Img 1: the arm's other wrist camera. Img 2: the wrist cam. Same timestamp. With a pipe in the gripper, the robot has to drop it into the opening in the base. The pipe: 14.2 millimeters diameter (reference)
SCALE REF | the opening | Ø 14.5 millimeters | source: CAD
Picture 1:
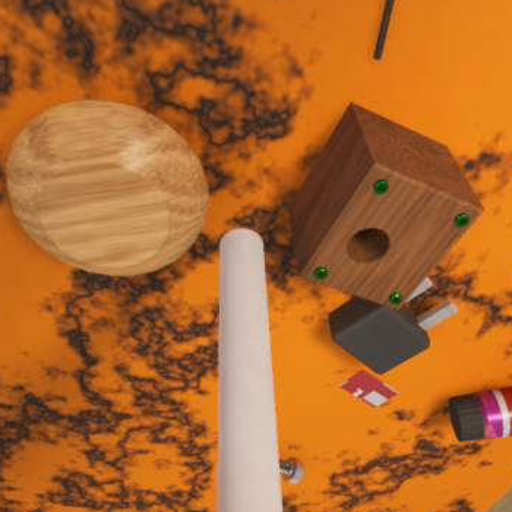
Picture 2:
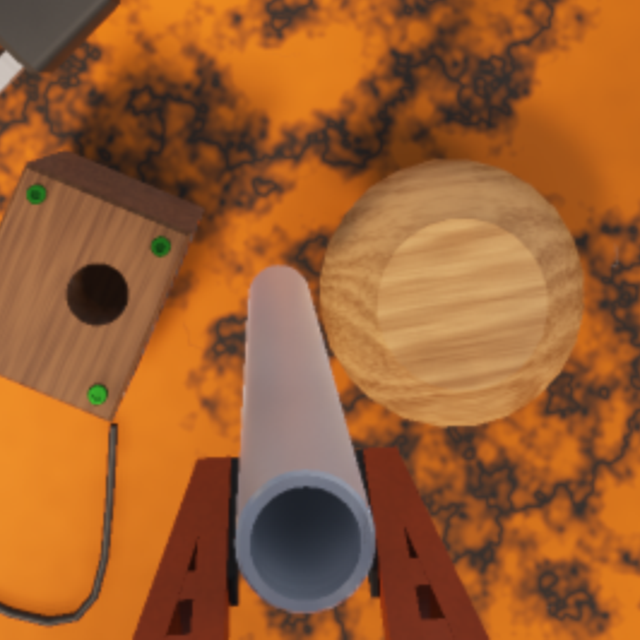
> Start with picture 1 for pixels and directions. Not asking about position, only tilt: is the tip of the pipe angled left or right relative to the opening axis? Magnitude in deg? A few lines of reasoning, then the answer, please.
Tip at (241, 246)
50 mm back along its center line: (245, 364)
If it were straight, that would be at (248, 361)
The difference has a component of 3.8 px left
At about 3.73 px/mm, that's 3.8 / 3.73 = 1.0 mm
Its tail end leans asin(1.0 / 50) = 1° that way, so its tip points right
Answer: Right, 1°

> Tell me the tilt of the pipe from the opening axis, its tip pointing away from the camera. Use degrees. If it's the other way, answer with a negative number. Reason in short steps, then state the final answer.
Tip at (241, 246)
50 mm back along its center line: (245, 364)
If it were straight, that would be at (248, 361)
The difference has a component of 2.9 px away from the camera
At about 2.53 px/mm, that's 2.9 / 2.53 = 1.1 mm
Its tail end leans asin(1.1 / 50) = 1° that way, so its tip points towards the camera
Answer: -1

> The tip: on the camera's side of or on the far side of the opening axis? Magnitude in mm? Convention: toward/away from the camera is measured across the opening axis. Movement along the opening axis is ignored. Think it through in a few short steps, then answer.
Picture 1: tip at (241, 246), opening at (368, 246)
Picture 2: tip at (279, 296), opening at (97, 294)
Let g be the gap along the axis, d the offset away from picture 1's camera, and s the offset to the right in picture 1
s ≈ -40.7 mm
In picture 1 it looks -13.0 mm out along the axis: 0.64 g + 0.76 d + 0.13 s = -13.0
In picture 2 it looks -25.3 mm out along the axis: 0.28 g - 0.57 d + 0.77 s = -25.3
Solving: g = 0.3 mm, d = -10.4 mm
Answer: Camera's side, 10.4 mm
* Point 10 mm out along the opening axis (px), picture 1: (374, 265)
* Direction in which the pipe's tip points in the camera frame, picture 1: [-0.03, -0.72, 0.69]
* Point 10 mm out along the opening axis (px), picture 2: (89, 304)
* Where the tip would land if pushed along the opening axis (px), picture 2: (279, 295)
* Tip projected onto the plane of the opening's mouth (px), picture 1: (241, 245)

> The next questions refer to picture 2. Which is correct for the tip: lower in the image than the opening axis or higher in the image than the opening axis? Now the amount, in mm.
Lower, 0.5 mm

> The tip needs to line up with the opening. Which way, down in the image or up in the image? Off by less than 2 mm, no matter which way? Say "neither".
neither
